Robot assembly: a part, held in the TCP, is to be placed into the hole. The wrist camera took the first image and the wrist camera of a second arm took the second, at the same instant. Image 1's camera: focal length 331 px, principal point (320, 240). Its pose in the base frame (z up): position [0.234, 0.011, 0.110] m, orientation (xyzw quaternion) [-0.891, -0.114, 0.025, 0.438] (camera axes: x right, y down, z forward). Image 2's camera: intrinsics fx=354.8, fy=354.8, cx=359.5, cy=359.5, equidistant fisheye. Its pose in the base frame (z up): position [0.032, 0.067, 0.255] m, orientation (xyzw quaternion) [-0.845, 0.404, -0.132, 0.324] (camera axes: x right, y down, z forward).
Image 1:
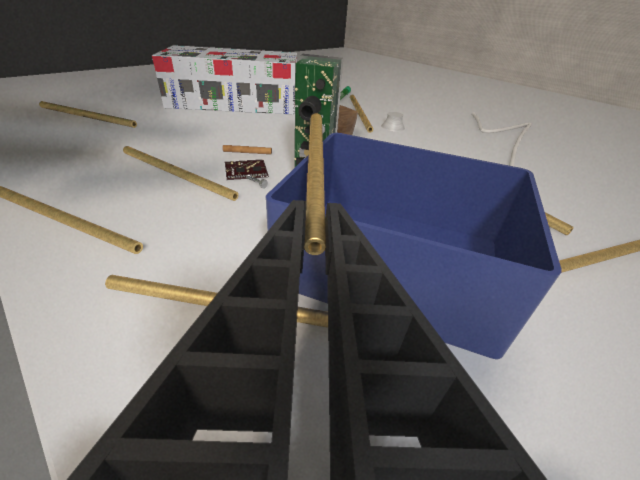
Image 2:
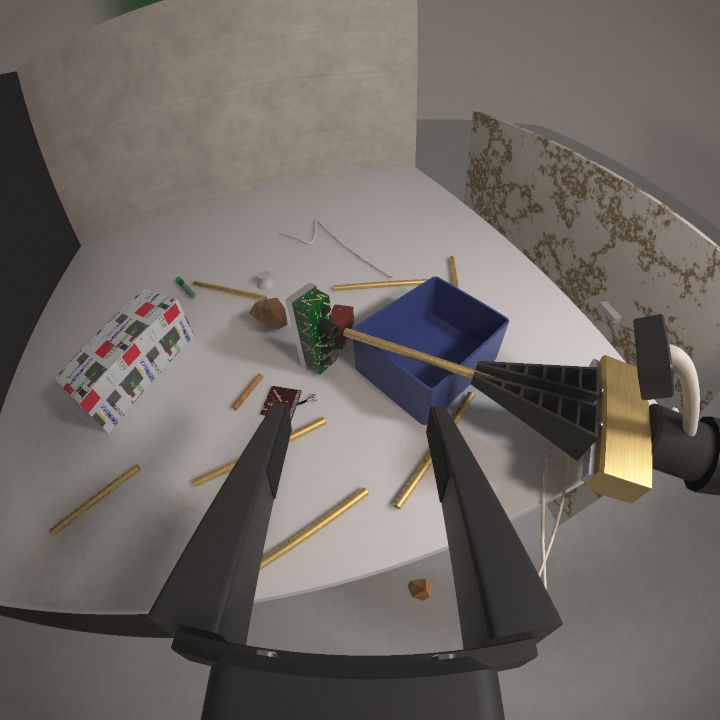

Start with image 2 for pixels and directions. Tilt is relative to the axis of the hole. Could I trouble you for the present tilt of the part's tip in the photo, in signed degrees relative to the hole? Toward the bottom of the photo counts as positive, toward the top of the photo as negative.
+11°
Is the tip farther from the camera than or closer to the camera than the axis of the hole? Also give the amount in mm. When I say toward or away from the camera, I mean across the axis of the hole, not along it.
6 mm farther
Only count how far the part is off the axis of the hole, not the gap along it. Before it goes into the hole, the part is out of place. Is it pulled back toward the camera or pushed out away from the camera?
Pushed out
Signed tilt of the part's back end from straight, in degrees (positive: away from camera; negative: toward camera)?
+8°
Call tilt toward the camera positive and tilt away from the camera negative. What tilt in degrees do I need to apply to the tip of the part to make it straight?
-8°
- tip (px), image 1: (316, 119)
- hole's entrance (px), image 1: (307, 111)
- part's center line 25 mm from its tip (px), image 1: (316, 133)
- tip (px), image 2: (345, 332)
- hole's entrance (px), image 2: (335, 332)
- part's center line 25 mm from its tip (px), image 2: (371, 340)
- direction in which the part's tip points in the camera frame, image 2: [-0.90, -0.31, 0.32]
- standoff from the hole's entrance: 5 mm
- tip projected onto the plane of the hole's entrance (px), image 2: (341, 329)
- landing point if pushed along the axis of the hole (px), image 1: (317, 117)
